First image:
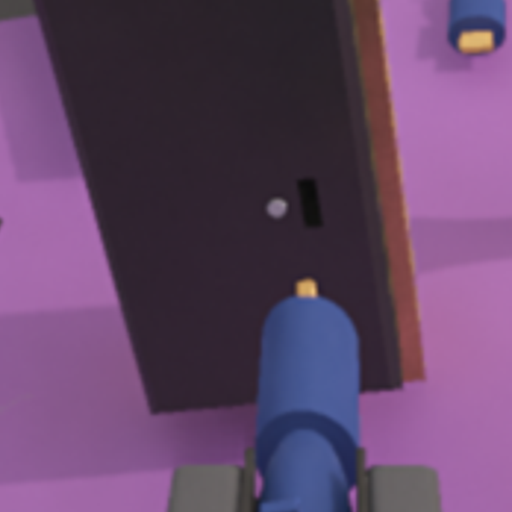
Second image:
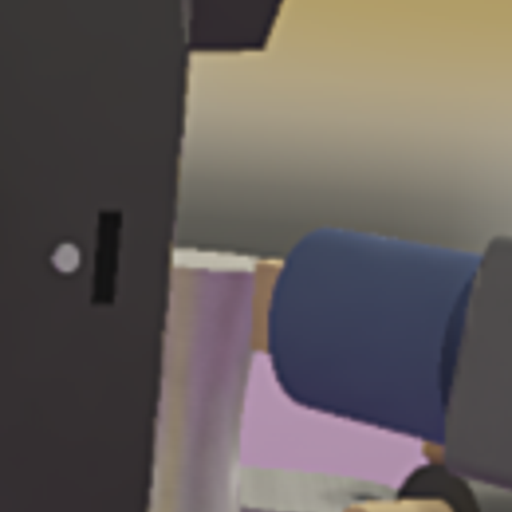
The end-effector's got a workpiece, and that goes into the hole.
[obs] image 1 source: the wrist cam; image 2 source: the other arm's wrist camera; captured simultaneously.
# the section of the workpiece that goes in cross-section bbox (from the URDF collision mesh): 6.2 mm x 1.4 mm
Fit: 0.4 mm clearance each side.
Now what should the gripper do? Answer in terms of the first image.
Turn the workpiece 3° clockwise, as seen from its tail end. Shift the workpiece 0.0009 m toward the viewer. Then guide it straight in.
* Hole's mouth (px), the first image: x=310, y=203
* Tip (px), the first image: x=311, y=303
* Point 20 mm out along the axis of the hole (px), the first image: x=306, y=316
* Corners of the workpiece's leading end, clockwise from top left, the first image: x=299, y=281, x=312, y=279, x=323, y=324, x=310, y=326
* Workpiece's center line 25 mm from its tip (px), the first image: x=306, y=491
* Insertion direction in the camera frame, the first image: [0.00, -0.49, 0.87]
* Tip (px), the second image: x=259, y=304
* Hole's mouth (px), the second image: x=106, y=257
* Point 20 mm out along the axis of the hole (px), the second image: x=289, y=298
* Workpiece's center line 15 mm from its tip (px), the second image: x=417, y=340
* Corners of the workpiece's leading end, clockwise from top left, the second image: x=254, y=260, x=269, y=259, x=264, y=348, x=249, y=350
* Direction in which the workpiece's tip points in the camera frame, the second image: [-0.56, -0.16, 0.81]
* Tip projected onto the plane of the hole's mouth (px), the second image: x=108, y=270
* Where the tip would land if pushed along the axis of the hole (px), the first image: x=313, y=209

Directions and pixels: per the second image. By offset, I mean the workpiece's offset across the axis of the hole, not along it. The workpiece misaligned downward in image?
Yes
